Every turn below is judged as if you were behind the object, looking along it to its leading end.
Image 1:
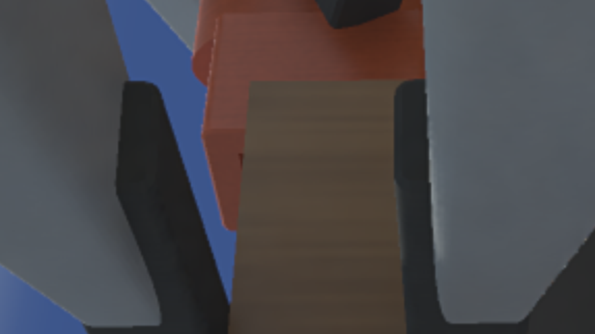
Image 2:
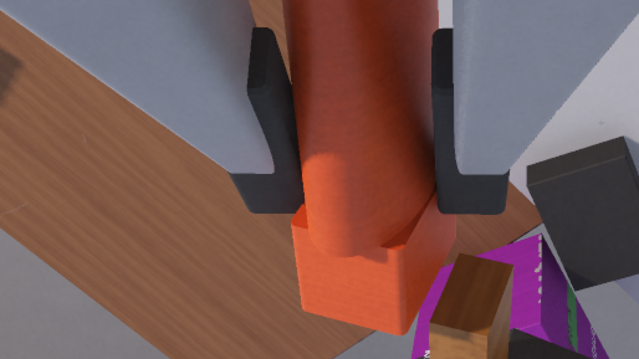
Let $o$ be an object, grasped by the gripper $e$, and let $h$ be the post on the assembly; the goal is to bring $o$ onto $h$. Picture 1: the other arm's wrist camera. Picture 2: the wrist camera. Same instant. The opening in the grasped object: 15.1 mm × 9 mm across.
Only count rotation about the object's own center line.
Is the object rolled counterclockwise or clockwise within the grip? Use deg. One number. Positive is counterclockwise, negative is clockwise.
-19
